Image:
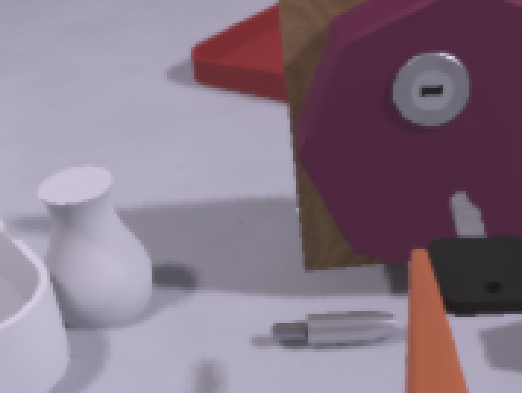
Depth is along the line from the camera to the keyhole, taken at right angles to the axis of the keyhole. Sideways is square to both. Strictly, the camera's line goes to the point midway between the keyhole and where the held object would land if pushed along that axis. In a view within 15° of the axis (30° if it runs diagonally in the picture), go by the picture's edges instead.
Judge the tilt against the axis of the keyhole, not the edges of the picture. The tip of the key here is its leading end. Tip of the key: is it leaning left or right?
Right.

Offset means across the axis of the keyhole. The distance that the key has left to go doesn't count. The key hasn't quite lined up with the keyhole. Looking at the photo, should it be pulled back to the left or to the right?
It should be pulled back to the right.

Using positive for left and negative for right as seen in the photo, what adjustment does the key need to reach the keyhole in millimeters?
-4 mm

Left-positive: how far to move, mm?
-4 mm

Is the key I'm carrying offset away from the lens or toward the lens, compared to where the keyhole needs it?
It's offset away from the lens.
